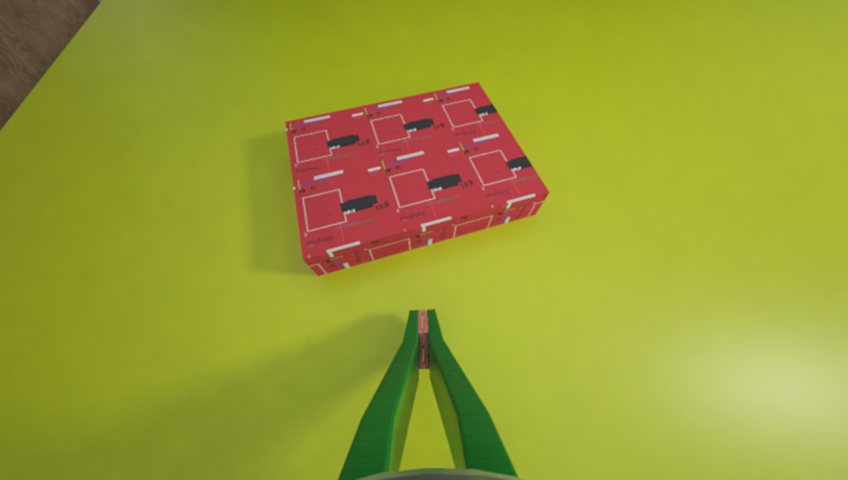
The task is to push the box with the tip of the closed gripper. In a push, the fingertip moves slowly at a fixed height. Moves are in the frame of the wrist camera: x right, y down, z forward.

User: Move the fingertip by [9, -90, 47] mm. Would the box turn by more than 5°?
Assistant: Yes.

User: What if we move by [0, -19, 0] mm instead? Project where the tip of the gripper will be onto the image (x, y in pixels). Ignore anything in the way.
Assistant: [422, 288]
